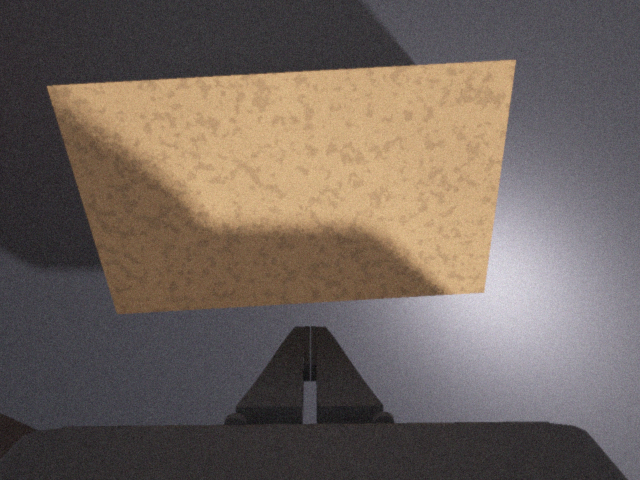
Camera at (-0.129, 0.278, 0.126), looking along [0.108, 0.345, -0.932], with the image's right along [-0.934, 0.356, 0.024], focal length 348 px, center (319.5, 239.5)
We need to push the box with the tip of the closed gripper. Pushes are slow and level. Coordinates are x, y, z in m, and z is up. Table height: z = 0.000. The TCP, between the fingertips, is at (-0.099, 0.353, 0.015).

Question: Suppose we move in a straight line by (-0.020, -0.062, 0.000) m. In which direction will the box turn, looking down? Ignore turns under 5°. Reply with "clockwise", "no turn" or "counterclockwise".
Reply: no turn

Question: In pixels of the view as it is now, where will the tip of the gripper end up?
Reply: (296, 159)

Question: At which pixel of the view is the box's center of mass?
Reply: (297, 178)

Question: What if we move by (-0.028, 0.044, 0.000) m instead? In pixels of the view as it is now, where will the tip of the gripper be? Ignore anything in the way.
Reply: (411, 394)

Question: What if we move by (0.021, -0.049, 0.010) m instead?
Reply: (190, 253)
